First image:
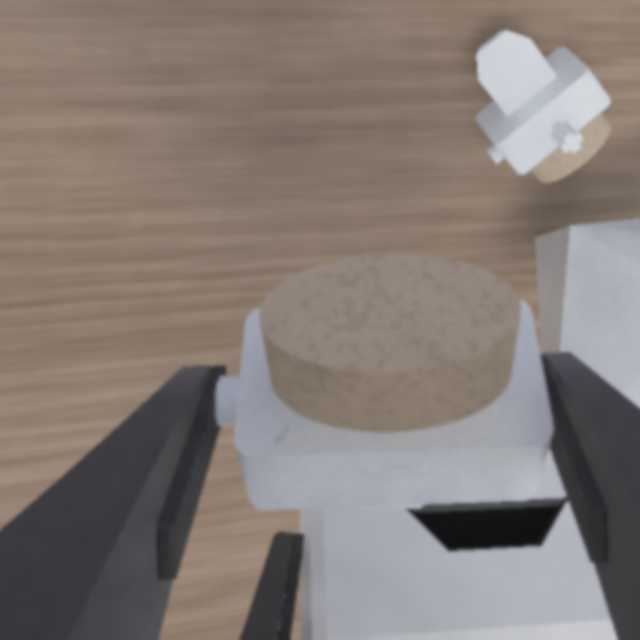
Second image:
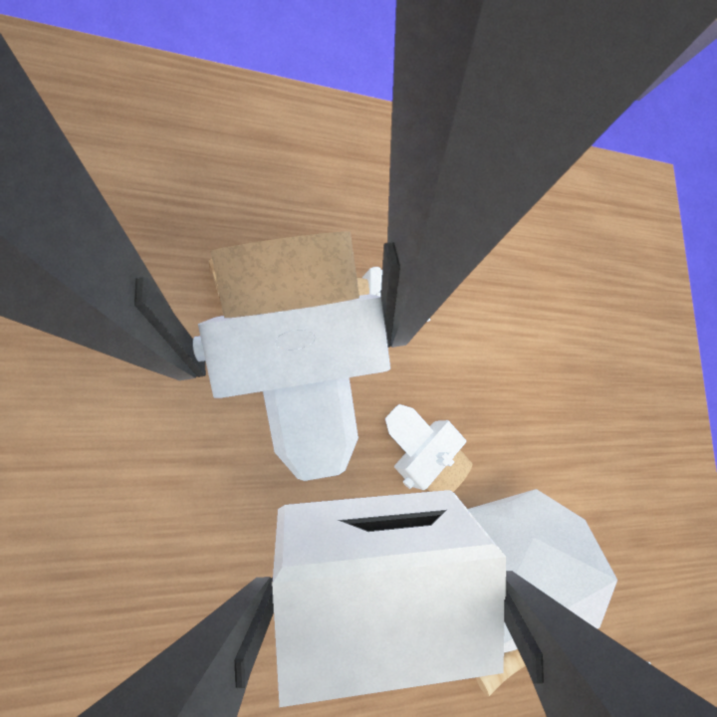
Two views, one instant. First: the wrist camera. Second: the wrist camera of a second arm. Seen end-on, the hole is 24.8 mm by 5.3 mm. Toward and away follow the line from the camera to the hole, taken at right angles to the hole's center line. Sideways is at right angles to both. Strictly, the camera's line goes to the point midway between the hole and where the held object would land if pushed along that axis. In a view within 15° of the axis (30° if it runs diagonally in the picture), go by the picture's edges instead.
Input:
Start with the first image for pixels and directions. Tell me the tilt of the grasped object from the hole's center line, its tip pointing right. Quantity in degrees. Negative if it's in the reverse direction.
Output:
5
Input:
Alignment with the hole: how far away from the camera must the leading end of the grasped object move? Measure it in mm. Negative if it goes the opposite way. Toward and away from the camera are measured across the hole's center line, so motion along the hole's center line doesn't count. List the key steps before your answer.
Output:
The first image: tip at [392, 502], hole at [491, 524]
The second image: tip at [321, 476], hole at [396, 521]
Let g be the gap along the axis, d the offset away from the first image's camera, and s the offset to the right in the first image
s ≈ -14.9 mm
In the first image it looks -4.8 mm out along the axis: 0.42 g + 0.9 d + 0.1 s = -4.8
In the second image it looks 9.5 mm out along the axis: 0.88 g + 0.46 d - 0.13 s = 9.5
Solving: g = 13.9 mm, d = -10.2 mm
=> 10.2
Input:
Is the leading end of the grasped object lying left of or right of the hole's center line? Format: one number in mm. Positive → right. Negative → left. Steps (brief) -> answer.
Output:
Tip at [392, 502], hole at [491, 524]
Gap along the axis ≈ 13.8 mm
Pushed straight in, it lands at [382, 542]
Its miss has a component of 98.8 px left
Scale that way ≈ 6.62 px/mm
Offset = 98.8 / 6.62 = 14.9 mm
=> -14.9
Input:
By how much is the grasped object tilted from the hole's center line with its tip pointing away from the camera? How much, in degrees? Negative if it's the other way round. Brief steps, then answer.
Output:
Tip at [392, 502]
50 mm back along its center line: [390, 322]
If it were straight, that would be at [442, 305]
The difference has a component of 35.3 px closer to the camera
At about 7.92 px/mm, that's 35.3 / 7.92 = 4.5 mm
Its tail end leans asin(4.5 / 50) = 5° that way, so its tip points farther from the camera
=> 5
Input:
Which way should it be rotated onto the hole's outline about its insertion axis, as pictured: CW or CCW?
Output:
CCW
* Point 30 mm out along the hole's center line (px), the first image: [529, 432]
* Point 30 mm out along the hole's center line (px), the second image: [395, 401]
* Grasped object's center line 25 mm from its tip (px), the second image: [303, 371]
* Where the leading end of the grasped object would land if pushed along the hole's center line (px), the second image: [323, 532]
